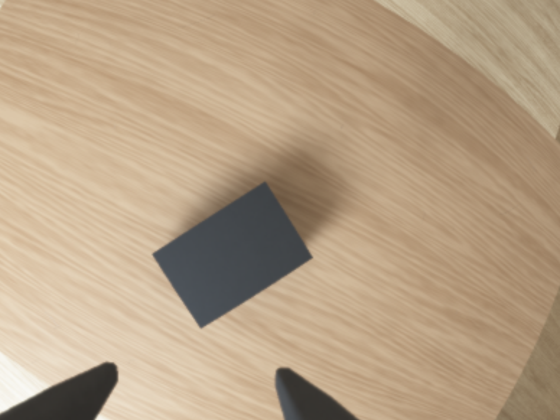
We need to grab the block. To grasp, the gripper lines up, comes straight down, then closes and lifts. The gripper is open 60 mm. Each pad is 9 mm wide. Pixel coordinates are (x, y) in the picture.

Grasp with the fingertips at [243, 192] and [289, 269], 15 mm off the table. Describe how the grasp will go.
It's held firmly, and lifts cleanly.
